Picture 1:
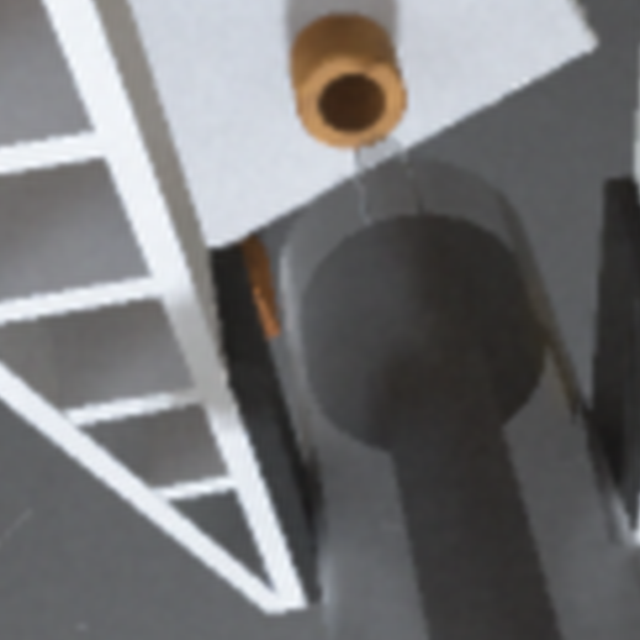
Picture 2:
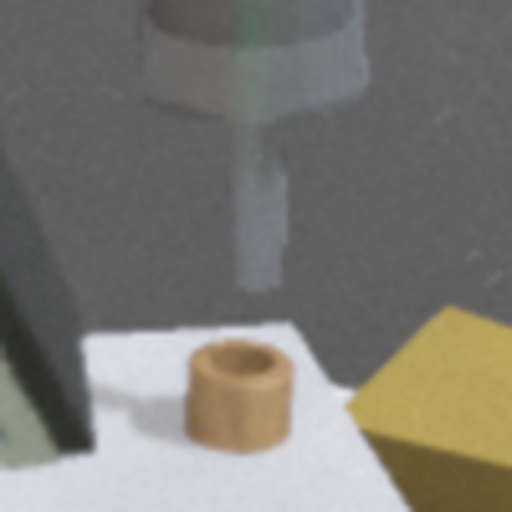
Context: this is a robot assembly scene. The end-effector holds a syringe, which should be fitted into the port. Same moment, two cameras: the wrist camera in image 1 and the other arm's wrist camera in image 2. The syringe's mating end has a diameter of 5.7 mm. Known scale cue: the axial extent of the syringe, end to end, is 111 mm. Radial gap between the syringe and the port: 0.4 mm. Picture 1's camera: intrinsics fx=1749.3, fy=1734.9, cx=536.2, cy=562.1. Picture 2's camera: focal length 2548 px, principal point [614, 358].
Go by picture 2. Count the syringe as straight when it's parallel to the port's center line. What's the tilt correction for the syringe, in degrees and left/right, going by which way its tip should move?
5.4° left
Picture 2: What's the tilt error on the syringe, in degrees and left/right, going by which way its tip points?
5.4° right
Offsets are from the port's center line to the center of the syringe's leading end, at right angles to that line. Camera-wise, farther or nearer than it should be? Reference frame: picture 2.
Farther
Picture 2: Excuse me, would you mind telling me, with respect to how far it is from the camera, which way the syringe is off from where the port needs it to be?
Too far from the camera
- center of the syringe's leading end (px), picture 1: [379, 156]
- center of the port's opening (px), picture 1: [352, 103]
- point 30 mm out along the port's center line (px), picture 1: [395, 295]
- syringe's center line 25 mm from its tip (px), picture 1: [414, 301]
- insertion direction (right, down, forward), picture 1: [-0.19, -0.71, 0.68]
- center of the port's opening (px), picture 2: [242, 360]
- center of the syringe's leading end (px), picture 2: [258, 281]
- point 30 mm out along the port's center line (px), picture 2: [262, 73]
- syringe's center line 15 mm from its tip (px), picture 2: [254, 137]
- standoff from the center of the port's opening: 8.1 mm
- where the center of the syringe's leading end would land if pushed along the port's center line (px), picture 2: [253, 355]
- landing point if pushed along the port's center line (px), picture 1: [368, 110]
